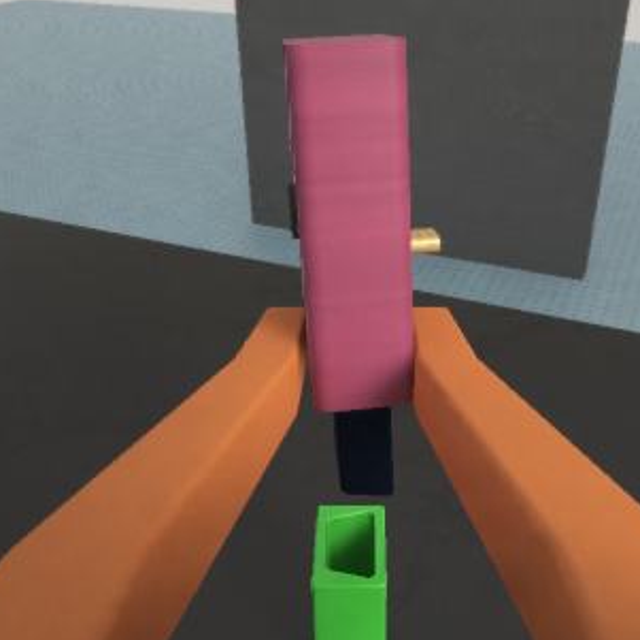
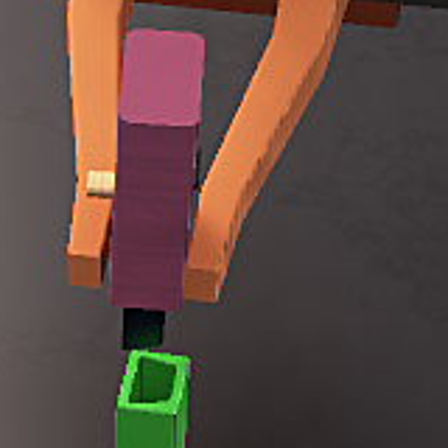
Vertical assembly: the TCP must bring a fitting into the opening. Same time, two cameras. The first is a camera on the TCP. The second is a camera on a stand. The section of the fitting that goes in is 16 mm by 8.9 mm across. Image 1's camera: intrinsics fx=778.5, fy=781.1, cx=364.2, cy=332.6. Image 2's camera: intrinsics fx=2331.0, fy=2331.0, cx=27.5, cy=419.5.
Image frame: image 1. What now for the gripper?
Tilt the fitting's upper end 2.7° to the right and 8.3° nearer to the camera, pivoting on its tip. Roll it 6.5° clockwise, as seen from its upper end. Move the fitting 3 mm to the left and 1 mm nearer to the camera. Then guide it straight in.
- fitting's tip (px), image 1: [363, 473]
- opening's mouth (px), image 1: [350, 542]
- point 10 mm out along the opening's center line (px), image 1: [349, 501]
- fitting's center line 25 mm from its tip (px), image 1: [356, 342]
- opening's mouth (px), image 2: [153, 381]
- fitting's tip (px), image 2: [143, 325]
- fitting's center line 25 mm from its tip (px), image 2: [149, 244]
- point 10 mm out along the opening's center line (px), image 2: [154, 346]
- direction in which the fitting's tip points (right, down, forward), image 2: [-0.01, 0.65, 0.76]
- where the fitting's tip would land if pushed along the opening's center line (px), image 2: [141, 381]
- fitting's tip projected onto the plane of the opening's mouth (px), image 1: [363, 539]
